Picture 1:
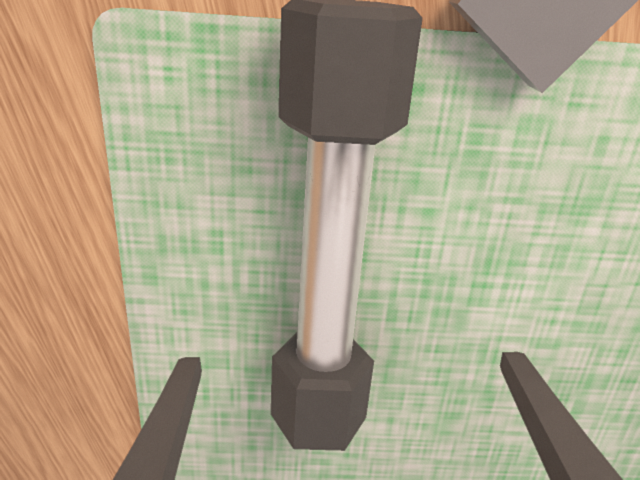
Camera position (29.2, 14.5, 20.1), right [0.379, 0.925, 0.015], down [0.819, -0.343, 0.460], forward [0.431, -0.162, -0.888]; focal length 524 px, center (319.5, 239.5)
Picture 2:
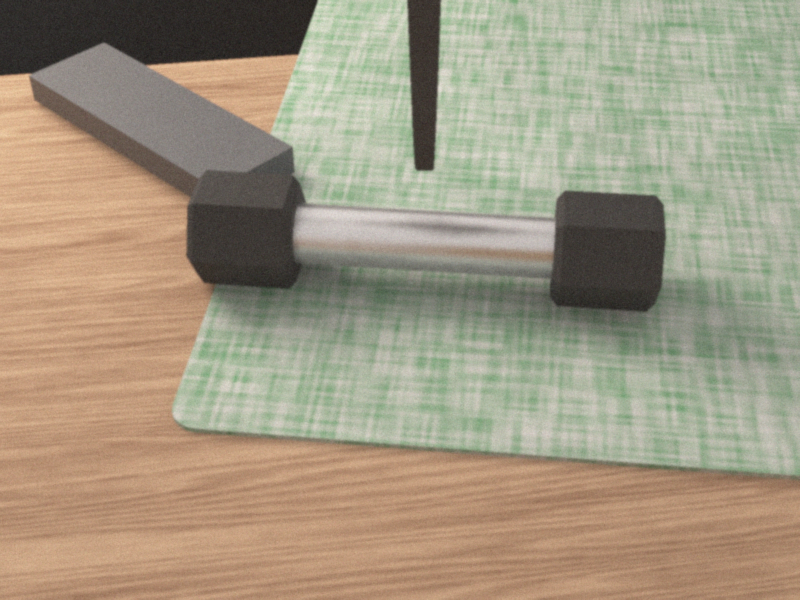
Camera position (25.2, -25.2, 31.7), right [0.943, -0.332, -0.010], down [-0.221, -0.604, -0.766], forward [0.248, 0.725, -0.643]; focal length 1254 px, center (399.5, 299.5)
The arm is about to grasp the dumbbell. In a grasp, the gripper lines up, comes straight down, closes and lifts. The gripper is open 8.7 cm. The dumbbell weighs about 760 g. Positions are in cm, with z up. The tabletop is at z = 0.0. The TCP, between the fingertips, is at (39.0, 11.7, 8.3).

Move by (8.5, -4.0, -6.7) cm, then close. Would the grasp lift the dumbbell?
No

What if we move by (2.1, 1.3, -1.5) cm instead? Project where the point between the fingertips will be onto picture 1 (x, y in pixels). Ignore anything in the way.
(406, 365)

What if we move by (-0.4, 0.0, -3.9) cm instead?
(339, 279)

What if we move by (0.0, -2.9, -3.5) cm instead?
(270, 320)

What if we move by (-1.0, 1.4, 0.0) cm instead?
(384, 319)
